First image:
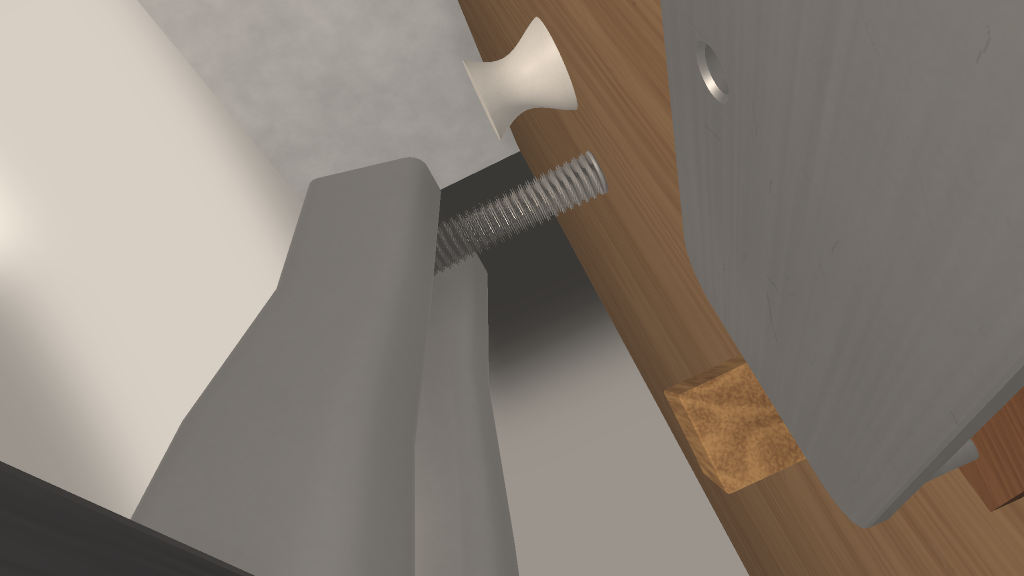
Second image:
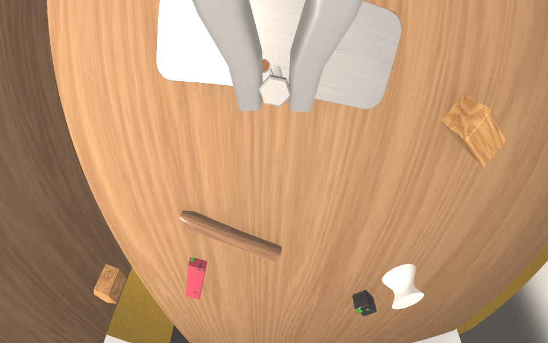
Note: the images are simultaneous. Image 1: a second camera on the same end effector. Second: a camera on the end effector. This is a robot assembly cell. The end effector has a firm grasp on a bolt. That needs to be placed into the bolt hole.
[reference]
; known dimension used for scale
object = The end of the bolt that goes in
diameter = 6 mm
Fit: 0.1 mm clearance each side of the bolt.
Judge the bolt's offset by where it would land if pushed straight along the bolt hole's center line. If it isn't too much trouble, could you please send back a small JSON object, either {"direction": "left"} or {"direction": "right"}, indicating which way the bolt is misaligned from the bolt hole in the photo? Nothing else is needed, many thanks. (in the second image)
{"direction": "right"}

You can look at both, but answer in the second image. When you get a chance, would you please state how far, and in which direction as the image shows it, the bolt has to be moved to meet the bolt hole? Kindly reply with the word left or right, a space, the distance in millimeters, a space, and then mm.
left 6.6 mm
